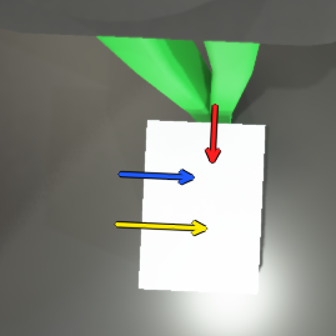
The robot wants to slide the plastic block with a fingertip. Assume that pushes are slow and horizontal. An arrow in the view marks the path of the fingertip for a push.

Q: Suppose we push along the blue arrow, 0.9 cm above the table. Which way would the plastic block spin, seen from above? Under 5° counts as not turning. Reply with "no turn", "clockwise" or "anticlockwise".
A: clockwise
